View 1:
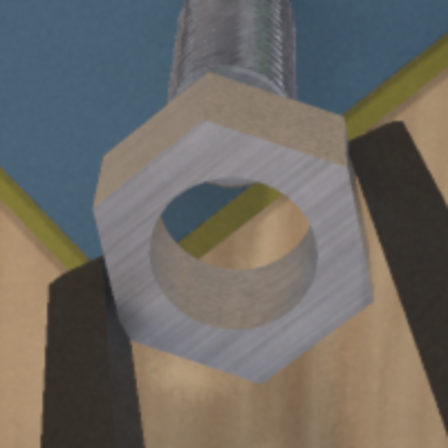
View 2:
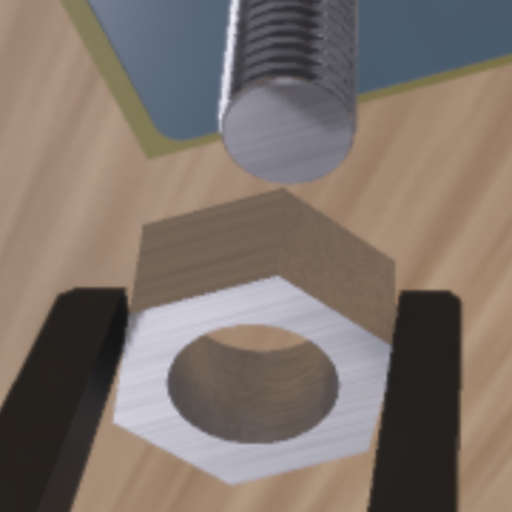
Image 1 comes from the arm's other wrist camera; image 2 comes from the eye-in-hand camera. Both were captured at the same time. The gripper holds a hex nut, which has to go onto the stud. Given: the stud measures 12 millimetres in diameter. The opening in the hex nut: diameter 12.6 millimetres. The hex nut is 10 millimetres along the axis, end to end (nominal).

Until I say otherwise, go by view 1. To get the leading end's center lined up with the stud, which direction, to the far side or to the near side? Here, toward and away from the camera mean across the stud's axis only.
far side

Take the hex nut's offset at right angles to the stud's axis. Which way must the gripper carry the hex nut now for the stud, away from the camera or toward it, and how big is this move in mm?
Away from the camera, 1.7 mm.

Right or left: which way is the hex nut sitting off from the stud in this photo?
right
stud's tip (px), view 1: [230, 129]
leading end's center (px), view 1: [236, 198]
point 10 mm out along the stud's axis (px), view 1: [227, 173]
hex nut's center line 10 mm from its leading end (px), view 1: [233, 253]
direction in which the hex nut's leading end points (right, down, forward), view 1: [0.13, -0.31, 0.94]
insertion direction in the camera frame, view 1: [0.13, -0.31, 0.94]
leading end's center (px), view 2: [260, 293]
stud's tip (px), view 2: [287, 134]
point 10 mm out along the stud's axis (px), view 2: [282, 209]
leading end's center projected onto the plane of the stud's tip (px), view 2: [271, 146]
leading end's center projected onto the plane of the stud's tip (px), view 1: [240, 111]

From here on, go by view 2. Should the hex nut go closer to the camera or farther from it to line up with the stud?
Closer
